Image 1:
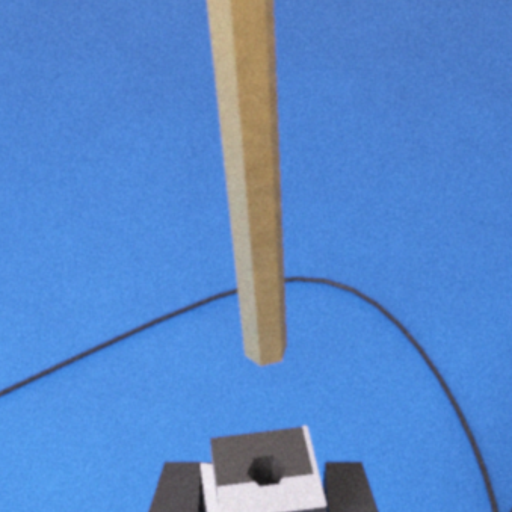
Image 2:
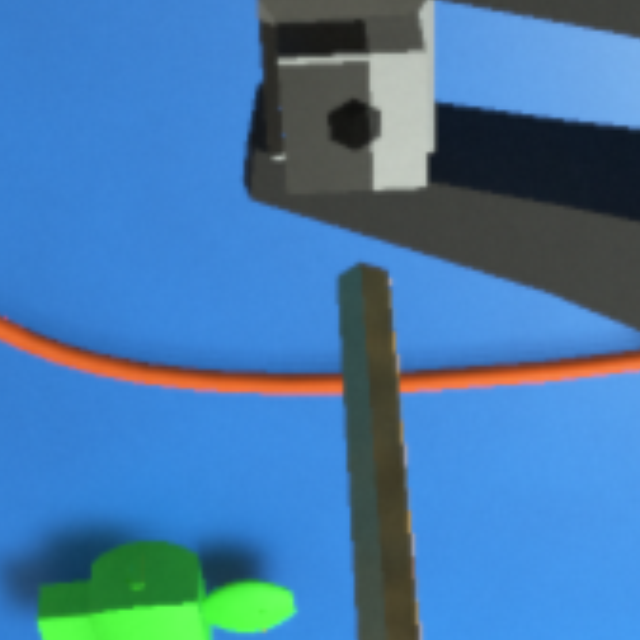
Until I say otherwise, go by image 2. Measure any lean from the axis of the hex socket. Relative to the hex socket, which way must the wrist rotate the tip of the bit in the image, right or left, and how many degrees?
Left, 2 degrees

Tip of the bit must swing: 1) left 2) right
1

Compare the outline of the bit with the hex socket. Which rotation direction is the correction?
Clockwise

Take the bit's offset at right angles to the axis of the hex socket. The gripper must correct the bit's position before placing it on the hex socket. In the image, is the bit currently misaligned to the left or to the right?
To the left

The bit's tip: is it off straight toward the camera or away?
Toward, by 4°.
